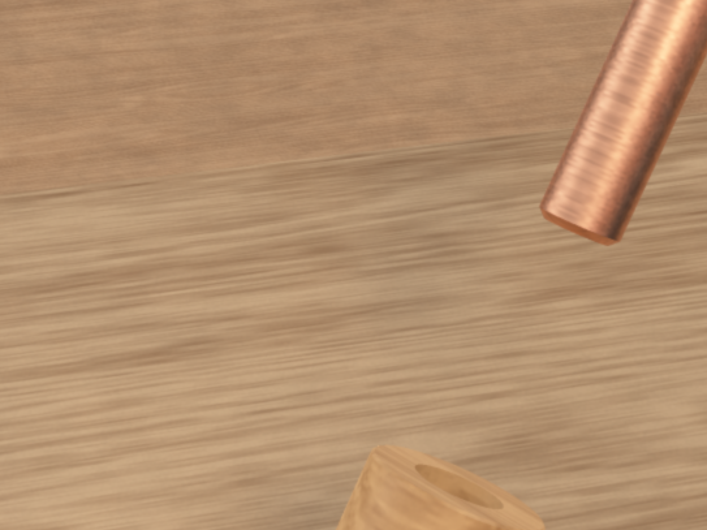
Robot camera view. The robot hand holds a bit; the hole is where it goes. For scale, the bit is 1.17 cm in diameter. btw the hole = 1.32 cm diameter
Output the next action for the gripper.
It's lined up and straight, so guide it straight in.

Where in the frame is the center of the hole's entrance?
[459, 486]

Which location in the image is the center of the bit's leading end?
[575, 231]

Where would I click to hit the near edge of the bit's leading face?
[575, 233]

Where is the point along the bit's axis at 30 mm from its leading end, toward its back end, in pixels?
[671, 22]

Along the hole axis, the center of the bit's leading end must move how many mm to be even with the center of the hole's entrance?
38.2 mm

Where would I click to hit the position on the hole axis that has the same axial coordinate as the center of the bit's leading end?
[575, 231]

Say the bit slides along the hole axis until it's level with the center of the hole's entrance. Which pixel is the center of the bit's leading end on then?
[459, 486]

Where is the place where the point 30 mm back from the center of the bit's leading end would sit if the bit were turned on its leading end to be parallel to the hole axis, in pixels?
[671, 22]
